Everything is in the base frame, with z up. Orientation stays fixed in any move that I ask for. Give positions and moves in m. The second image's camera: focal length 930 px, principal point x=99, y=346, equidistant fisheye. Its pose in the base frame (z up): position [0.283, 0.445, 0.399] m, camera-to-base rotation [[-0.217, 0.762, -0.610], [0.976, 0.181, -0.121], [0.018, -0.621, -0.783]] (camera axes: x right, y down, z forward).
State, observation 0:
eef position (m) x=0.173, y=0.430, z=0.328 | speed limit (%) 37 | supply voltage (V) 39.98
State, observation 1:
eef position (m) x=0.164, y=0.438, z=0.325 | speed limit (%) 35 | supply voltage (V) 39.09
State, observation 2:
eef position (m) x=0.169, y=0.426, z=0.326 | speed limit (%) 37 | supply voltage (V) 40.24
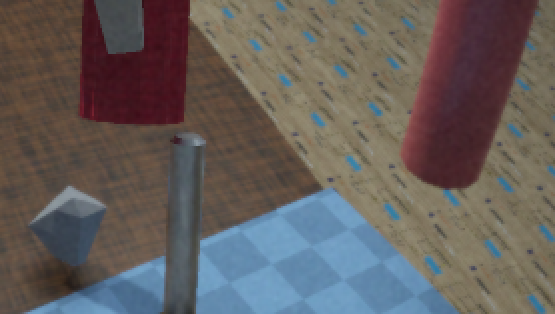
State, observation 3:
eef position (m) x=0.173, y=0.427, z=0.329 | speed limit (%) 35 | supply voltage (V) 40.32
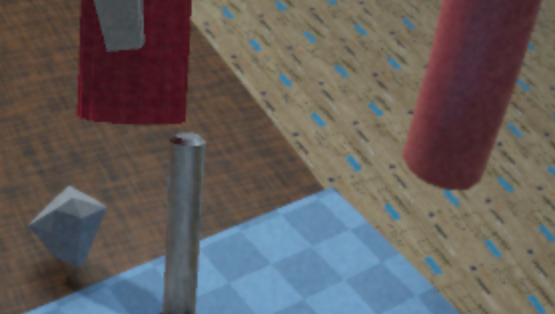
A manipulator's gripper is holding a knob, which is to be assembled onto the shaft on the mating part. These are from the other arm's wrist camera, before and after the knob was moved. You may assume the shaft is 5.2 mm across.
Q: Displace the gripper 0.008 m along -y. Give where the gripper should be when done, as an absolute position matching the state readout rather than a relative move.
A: x=0.173, y=0.419, z=0.329
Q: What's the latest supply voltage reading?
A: 40.32 V
